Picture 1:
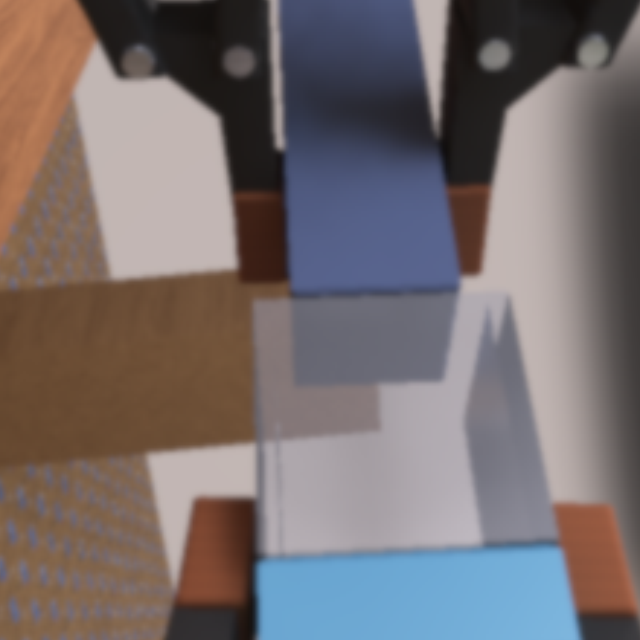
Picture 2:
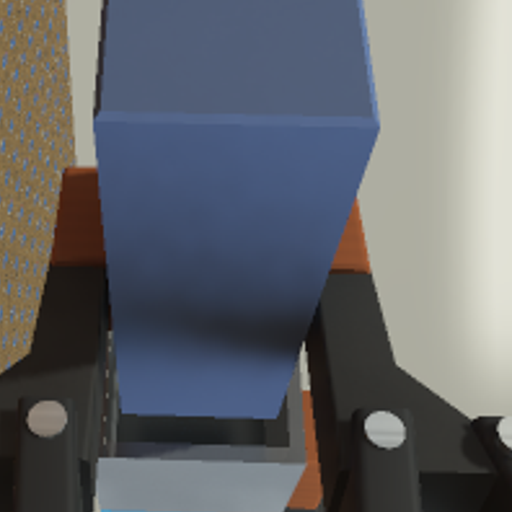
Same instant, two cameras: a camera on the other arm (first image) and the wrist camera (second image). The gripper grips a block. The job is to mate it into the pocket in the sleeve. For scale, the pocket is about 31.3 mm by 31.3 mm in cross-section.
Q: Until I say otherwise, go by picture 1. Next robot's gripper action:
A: It's lined up and straight, so guide it straight in.
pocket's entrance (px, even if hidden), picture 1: (375, 370)
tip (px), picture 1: (372, 341)
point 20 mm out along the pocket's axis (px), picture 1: (366, 274)
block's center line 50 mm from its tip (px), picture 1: (351, 129)
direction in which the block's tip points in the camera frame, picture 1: [0.06, 0.82, -0.57]
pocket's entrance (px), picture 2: (197, 354)
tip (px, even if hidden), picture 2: (198, 342)
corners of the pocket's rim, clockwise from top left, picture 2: (114, 271), (279, 276), (289, 447), (105, 441)
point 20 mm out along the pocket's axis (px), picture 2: (201, 309)
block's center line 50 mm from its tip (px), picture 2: (212, 203)
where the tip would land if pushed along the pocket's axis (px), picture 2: (197, 354)
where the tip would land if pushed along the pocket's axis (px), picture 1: (375, 369)
